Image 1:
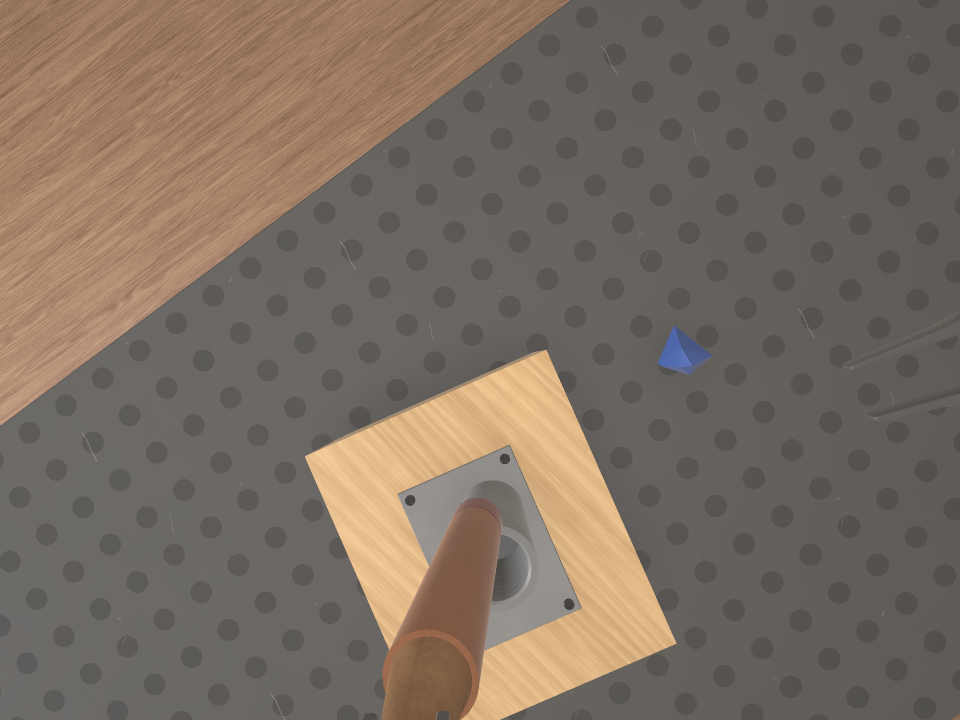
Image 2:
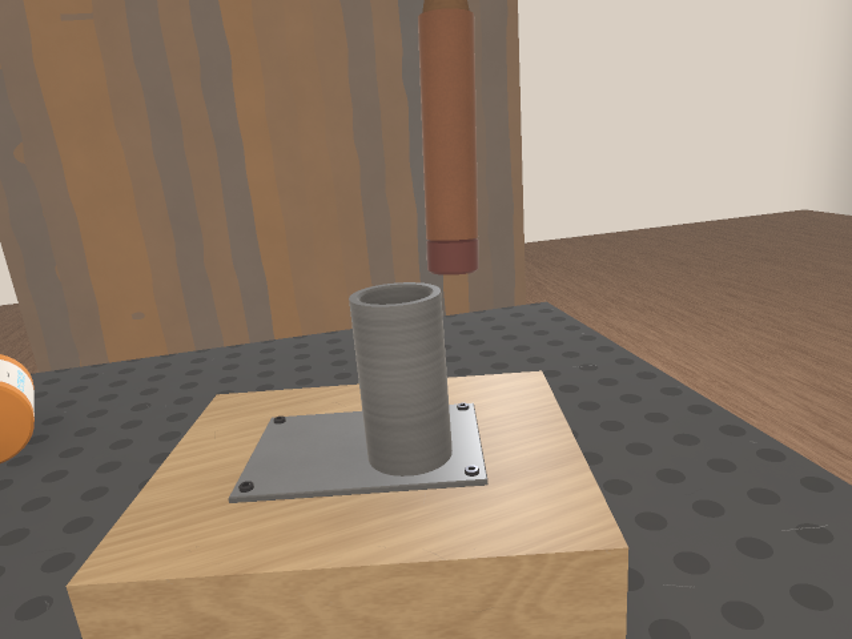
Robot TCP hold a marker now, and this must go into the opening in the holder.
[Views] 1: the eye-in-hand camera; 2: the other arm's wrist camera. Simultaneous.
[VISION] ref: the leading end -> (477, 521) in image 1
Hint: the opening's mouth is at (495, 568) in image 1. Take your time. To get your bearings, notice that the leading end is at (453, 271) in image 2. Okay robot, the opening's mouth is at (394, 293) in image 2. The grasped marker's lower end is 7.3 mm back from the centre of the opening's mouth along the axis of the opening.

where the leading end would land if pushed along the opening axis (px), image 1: (478, 514)
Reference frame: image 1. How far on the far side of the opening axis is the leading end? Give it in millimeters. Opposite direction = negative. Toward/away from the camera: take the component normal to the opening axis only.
-21.2
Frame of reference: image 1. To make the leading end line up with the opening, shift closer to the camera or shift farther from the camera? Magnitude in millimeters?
21.2 mm farther
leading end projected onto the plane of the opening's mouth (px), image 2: (454, 291)
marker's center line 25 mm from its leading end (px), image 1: (469, 548)
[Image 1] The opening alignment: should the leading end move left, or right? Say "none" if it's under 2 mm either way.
right
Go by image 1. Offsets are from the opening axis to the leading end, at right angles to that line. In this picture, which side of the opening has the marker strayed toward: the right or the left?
It has strayed toward the left.
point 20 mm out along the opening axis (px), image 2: (389, 240)
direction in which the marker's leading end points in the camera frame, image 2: [0.04, 0.97, 0.23]
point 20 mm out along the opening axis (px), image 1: (496, 595)
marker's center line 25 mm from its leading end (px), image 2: (451, 201)
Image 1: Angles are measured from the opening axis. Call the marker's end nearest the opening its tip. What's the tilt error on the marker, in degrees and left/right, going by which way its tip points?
5° right
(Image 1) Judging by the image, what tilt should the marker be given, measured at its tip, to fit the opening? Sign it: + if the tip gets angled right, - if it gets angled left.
-5°
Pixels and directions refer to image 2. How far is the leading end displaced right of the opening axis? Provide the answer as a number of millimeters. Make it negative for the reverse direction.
22.0
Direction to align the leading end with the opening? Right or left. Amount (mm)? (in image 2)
22.0 mm left
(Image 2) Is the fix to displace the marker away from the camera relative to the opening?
Yes
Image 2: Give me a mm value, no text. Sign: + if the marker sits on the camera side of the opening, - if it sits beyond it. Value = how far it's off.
2.9
